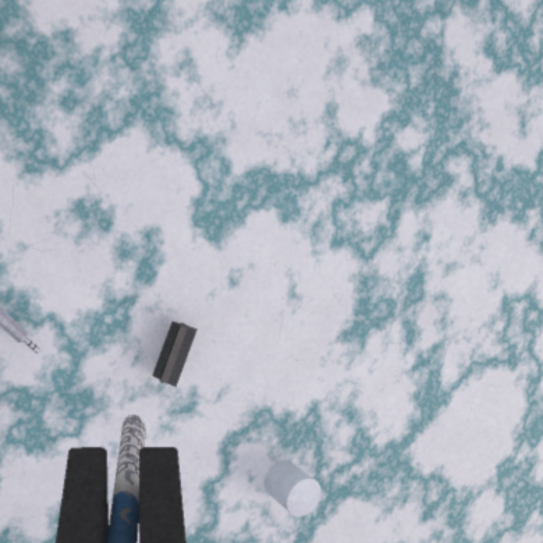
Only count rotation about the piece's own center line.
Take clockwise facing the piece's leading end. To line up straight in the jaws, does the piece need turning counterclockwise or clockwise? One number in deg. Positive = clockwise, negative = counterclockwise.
-7

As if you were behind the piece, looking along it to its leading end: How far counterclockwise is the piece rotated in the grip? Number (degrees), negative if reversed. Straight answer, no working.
7

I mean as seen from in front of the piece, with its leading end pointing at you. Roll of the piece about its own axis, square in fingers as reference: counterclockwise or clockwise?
Clockwise
